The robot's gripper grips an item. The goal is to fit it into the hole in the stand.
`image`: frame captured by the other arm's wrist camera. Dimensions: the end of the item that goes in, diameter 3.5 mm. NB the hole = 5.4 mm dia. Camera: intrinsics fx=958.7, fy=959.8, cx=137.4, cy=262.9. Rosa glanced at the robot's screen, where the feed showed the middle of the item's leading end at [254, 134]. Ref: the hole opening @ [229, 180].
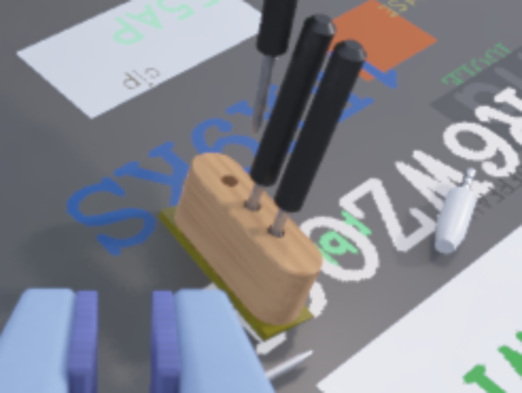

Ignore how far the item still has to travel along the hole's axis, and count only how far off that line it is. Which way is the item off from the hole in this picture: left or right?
right
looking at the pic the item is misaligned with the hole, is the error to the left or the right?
to the right
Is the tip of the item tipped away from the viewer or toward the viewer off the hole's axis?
away
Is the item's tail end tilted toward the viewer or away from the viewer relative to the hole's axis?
toward
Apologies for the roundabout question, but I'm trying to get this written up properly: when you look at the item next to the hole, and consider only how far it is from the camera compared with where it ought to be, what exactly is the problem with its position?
It's too close to the camera
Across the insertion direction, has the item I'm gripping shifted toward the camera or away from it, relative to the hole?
It has shifted toward the camera.
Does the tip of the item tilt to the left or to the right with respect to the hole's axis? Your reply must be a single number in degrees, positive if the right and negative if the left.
+7
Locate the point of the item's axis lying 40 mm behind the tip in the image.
[276, 21]
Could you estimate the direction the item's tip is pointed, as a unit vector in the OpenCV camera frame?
[-0.05, 0.62, 0.78]
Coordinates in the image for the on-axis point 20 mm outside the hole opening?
[247, 128]
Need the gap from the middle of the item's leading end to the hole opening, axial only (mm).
20.2 mm
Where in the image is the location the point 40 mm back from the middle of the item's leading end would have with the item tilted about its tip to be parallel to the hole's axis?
[298, 14]
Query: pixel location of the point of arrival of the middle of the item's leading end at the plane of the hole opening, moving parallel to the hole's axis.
[236, 187]
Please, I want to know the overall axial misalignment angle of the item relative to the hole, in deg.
11°
